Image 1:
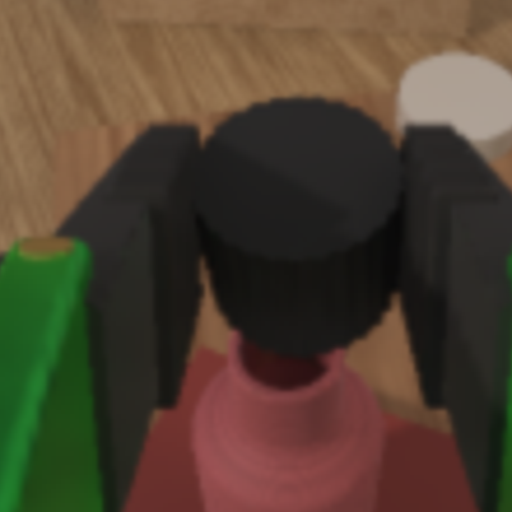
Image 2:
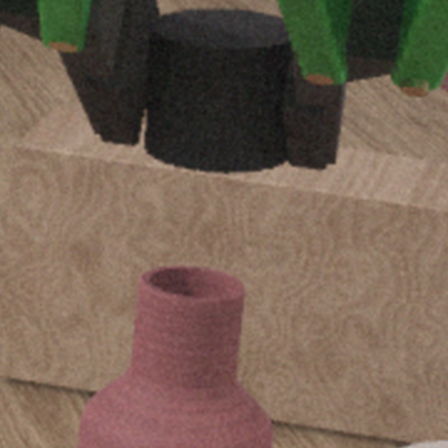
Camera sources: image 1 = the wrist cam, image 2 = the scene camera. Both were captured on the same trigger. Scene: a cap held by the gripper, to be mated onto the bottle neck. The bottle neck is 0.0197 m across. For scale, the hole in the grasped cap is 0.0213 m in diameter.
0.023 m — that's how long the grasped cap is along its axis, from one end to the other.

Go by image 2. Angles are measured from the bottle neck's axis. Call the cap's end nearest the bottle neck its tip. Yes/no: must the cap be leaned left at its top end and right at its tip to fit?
no

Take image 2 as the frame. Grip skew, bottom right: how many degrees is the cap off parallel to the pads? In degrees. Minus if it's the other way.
+3

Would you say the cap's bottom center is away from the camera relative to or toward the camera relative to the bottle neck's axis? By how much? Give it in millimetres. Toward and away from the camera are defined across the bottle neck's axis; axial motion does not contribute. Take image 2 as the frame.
Toward, 5.3 mm

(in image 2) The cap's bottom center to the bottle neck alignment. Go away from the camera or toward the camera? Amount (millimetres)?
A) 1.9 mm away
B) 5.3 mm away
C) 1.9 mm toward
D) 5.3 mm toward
B

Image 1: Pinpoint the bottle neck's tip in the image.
(286, 348)

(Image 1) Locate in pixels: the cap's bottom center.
(304, 275)

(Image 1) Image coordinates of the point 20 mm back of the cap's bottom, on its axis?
(297, 186)

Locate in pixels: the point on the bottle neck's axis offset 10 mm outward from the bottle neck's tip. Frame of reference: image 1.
(285, 314)

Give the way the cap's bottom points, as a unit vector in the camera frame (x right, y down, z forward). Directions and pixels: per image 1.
[0.05, 0.67, 0.74]

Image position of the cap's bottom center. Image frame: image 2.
(219, 149)

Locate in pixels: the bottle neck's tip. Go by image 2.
(192, 282)

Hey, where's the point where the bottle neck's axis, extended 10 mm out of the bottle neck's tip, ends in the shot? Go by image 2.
(198, 230)

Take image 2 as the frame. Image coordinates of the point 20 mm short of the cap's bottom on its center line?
(224, 42)

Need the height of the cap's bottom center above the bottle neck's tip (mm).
27.1 mm

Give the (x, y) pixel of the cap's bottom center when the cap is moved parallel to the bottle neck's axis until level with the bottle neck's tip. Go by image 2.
(204, 292)

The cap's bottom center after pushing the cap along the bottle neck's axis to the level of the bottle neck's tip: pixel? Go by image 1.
(304, 374)
